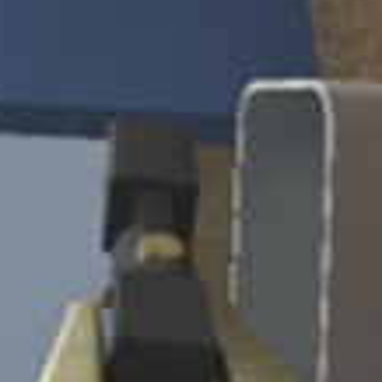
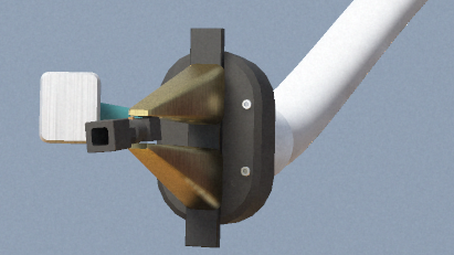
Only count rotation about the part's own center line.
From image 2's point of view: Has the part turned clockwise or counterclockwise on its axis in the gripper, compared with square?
Counterclockwise
